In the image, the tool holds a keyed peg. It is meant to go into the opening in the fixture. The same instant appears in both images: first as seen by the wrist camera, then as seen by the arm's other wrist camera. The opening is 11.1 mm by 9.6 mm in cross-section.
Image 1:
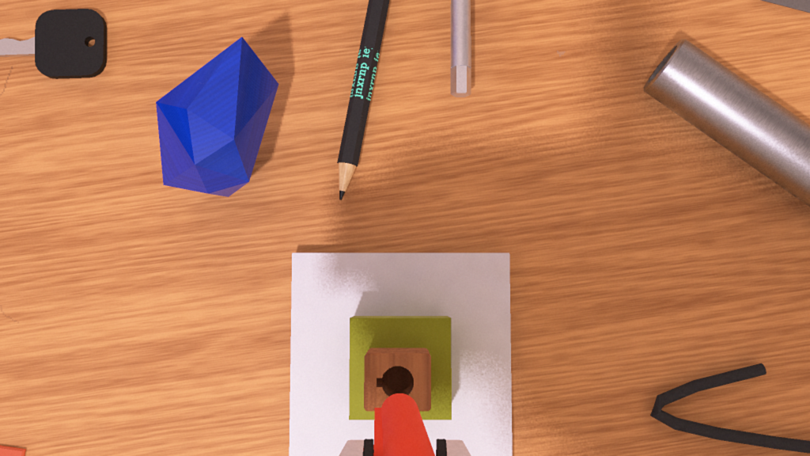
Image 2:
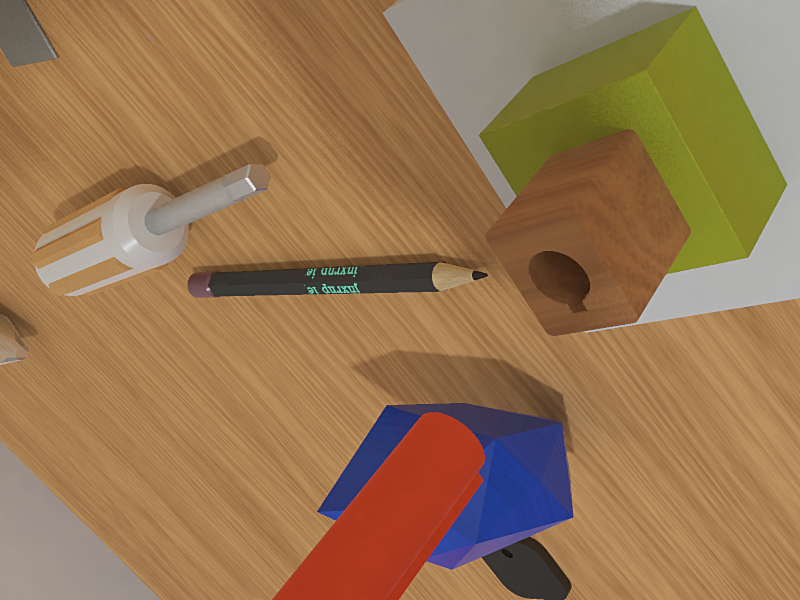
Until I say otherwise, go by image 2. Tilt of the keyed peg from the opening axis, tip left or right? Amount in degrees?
2° right
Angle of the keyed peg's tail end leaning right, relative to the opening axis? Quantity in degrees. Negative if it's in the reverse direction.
-2
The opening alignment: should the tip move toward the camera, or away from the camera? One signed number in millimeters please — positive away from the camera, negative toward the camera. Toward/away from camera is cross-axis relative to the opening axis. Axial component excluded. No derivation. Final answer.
3.0
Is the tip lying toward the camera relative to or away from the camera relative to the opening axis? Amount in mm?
3.0 mm toward
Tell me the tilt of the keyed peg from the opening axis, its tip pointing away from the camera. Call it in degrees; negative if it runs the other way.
1
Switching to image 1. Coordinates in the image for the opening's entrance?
[397, 382]
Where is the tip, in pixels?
[399, 412]
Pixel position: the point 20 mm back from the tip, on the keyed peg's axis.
[402, 428]
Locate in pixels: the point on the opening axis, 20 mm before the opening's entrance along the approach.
[396, 391]
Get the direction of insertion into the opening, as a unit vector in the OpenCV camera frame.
[0.00, 0.09, 1.00]
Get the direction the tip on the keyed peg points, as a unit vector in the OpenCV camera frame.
[-0.04, 0.09, 1.00]
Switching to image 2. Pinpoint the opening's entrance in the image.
[558, 278]
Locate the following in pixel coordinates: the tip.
[450, 442]
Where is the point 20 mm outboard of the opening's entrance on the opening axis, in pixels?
[493, 370]
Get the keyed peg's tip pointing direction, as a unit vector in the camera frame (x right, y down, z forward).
[0.55, -0.58, 0.60]
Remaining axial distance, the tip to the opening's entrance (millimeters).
34.6 mm
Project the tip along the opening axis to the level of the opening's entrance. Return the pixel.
[572, 270]
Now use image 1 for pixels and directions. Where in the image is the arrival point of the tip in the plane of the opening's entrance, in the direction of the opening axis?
[400, 392]
